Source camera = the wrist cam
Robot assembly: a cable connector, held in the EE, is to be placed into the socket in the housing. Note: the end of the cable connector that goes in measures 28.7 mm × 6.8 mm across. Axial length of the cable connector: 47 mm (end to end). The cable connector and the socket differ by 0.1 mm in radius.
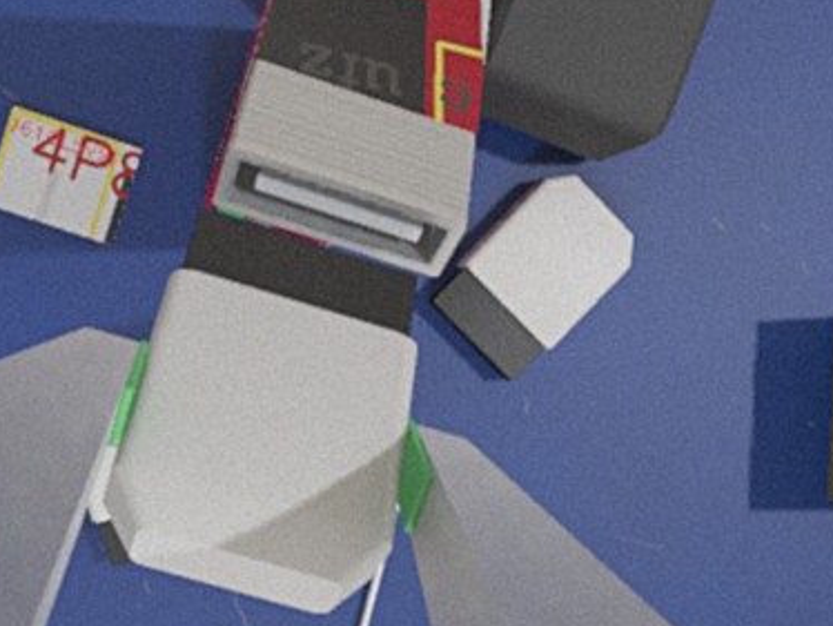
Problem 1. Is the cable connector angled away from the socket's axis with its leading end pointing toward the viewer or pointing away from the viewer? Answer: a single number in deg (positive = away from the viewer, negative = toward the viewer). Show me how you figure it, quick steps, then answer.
Leading end at (303, 258)
30 mm back along its center line: (263, 444)
If it were straight, that would be at (263, 444)
The difference has a component of 0.0 px toward the viewer
At about 5.21 px/mm, that's 0.0 / 5.21 = 0.0 mm
Its back end leans asin(0.0 / 30) = 0° that way
Answer: 0

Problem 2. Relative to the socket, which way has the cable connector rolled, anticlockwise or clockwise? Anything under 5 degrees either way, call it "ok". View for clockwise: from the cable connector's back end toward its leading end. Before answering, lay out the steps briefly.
Across its leading end, its midline runs from (194, 225) to (409, 291)
Matched to the socket, that would run from (195, 223) to (408, 293)
So it's rolled about 1° anticlockwise
Answer: ok

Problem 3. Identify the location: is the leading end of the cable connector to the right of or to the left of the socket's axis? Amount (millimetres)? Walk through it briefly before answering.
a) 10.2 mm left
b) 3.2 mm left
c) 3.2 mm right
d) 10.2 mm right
Leading end at (303, 258), socket at (337, 214)
Gap along the axis ≈ 10.0 mm
Pushed straight in, it lands at (314, 206)
Its miss has a component of 24.4 px to the left
Scale that way ≈ 7.52 px/mm
Offset = 24.4 / 7.52 = 3.2 mm
Answer: b

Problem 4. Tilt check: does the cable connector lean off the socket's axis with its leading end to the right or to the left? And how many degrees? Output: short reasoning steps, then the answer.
Leading end at (303, 258)
30 mm back along its center line: (263, 444)
If it were straight, that would be at (263, 444)
The difference has a component of 0.0 px to the left
At about 8.87 px/mm, that's 0.0 / 8.87 = 0.0 mm
Its back end leans asin(0.0 / 30) = 0° that way
Answer: 0 degrees

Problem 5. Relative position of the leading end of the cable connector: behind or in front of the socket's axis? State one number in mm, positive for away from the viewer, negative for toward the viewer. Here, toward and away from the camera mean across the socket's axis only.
-0.6

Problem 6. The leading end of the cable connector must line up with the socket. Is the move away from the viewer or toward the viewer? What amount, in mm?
Away, 0.6 mm

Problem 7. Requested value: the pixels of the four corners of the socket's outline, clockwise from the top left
(240, 160), (449, 229), (429, 264), (227, 198)

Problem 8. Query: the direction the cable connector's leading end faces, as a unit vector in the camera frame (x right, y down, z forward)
[0.17, -0.78, 0.60]

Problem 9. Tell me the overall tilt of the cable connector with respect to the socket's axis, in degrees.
0 degrees
